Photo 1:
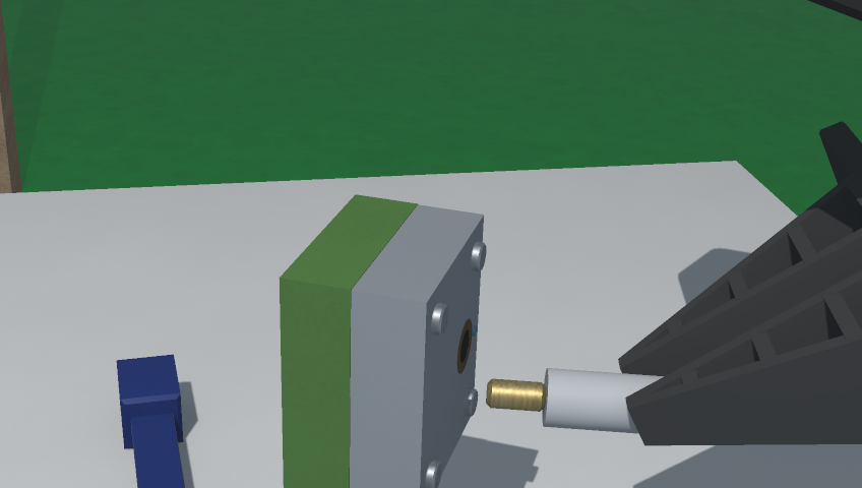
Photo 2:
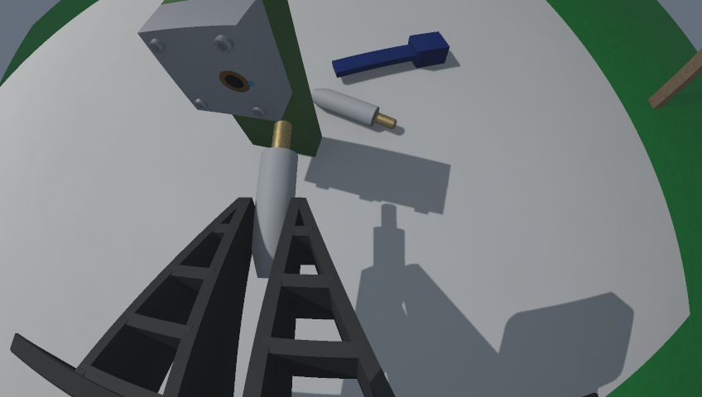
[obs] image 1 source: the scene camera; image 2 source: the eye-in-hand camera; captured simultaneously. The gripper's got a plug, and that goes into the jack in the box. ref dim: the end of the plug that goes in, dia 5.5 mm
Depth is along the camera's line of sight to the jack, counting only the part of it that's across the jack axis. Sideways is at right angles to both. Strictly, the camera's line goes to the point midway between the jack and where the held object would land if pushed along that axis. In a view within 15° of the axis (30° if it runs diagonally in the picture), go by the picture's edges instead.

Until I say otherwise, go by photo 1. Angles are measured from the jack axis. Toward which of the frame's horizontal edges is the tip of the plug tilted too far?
Toward the bottom edge
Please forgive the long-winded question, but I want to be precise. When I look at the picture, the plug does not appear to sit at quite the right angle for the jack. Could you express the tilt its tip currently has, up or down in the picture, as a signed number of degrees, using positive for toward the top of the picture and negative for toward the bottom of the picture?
-6.0°
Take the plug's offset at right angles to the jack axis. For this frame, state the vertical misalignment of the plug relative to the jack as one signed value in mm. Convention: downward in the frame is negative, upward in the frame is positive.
-7.6 mm
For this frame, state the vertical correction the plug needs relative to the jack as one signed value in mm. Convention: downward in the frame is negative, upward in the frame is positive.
+7.6 mm
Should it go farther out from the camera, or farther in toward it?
Farther in toward the camera, 18.8 mm.
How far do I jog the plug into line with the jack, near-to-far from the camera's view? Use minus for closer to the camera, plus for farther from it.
-18.8 mm
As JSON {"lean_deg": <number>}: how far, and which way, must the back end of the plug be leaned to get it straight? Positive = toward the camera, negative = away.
{"lean_deg": 12.6}
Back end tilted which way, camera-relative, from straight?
Away from the camera.
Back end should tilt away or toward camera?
toward
